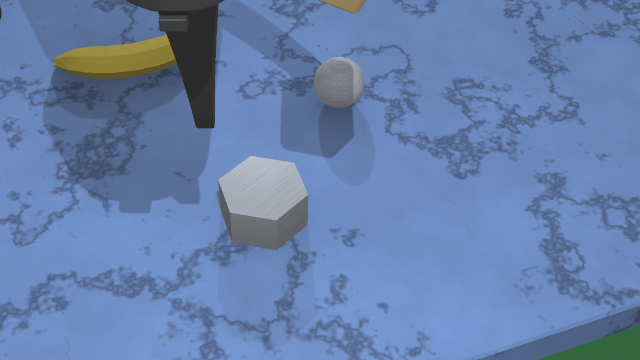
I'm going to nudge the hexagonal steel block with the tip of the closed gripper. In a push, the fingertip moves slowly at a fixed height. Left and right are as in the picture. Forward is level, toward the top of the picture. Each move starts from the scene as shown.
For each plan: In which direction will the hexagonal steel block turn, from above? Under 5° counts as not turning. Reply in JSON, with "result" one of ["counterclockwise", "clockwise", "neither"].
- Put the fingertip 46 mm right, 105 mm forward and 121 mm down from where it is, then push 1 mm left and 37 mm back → {"result": "clockwise"}
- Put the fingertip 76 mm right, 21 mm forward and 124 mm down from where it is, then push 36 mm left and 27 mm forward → {"result": "neither"}
